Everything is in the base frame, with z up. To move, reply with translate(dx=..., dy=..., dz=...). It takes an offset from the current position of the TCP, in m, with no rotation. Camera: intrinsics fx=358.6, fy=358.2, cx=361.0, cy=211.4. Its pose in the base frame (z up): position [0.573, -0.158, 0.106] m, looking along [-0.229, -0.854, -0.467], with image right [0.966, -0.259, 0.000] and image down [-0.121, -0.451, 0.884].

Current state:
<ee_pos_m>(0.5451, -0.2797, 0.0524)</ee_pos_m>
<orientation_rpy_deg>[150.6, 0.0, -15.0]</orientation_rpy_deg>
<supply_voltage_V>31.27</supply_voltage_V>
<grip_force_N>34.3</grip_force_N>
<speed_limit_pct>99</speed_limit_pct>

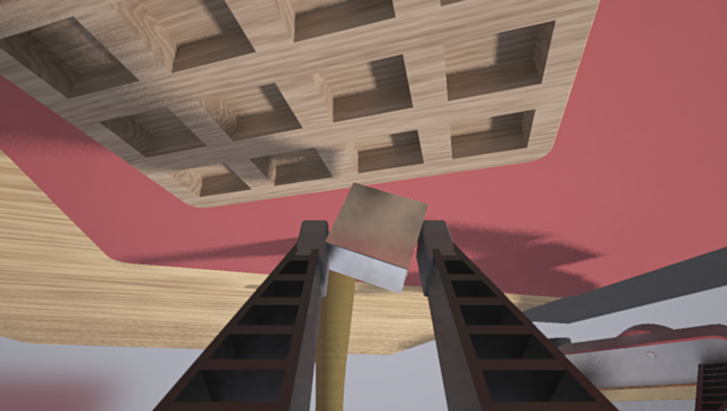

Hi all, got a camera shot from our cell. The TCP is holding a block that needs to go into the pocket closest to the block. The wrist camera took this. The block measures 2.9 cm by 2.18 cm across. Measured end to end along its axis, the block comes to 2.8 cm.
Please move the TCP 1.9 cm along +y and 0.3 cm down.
translate(dx=0.0000, dy=0.0190, dz=-0.0030)
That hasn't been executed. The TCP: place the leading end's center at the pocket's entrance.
translate(dx=-0.0001, dy=0.0017, dz=-0.0260)
